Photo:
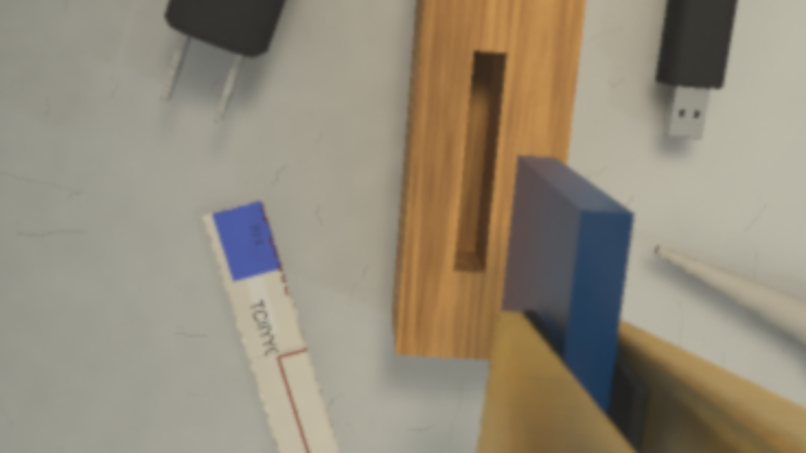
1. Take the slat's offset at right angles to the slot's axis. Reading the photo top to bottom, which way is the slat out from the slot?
Toward the bottom
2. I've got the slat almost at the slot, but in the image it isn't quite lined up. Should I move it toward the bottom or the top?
top
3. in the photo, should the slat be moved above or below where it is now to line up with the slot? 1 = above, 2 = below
1
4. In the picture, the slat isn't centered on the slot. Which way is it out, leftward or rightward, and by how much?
Rightward, 3 mm
